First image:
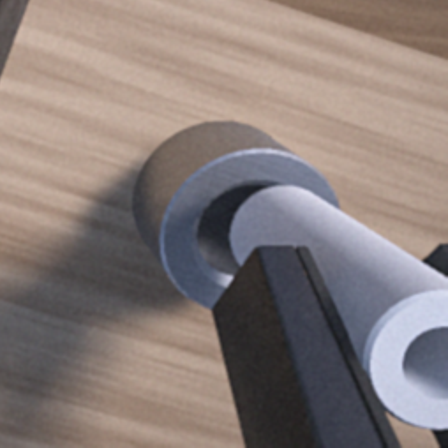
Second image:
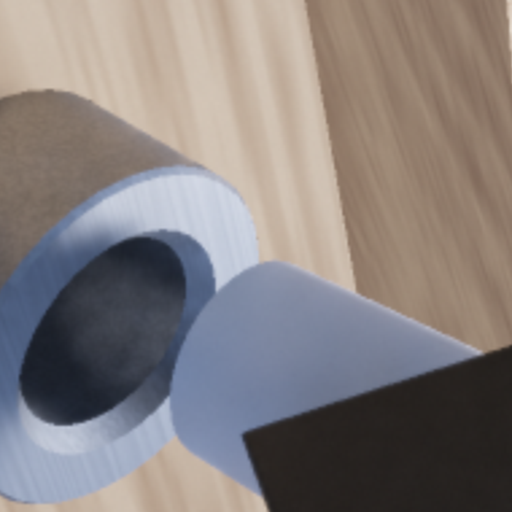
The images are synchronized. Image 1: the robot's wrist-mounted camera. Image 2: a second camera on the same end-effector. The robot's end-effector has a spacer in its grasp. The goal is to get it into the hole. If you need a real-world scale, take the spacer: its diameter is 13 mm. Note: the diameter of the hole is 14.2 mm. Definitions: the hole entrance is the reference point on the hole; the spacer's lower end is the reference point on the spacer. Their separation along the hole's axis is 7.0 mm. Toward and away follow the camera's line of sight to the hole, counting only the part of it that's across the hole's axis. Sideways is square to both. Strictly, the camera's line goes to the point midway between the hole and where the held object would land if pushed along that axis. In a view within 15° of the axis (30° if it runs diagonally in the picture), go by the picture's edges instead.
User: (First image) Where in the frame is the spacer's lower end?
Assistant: (282,235)
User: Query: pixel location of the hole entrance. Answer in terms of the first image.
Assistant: (252,235)
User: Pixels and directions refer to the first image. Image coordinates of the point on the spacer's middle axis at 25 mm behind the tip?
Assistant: (417,343)
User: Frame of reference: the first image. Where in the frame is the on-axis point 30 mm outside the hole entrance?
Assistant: (407,389)
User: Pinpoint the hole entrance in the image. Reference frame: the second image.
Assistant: (119,344)
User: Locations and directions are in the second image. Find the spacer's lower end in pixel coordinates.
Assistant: (246,360)
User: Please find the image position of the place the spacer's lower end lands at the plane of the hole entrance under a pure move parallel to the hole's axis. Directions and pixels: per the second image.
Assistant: (157,298)
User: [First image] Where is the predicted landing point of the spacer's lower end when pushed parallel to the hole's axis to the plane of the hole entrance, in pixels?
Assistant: (255,210)
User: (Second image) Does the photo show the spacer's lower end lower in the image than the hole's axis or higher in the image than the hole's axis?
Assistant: higher
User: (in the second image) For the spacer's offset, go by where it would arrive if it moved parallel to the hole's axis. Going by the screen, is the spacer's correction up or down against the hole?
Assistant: The correction is down on the screen.
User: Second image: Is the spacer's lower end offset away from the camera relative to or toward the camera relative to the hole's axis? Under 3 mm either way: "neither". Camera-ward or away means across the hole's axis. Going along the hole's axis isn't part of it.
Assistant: neither
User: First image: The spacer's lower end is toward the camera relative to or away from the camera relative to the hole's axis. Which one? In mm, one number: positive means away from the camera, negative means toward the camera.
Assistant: -3
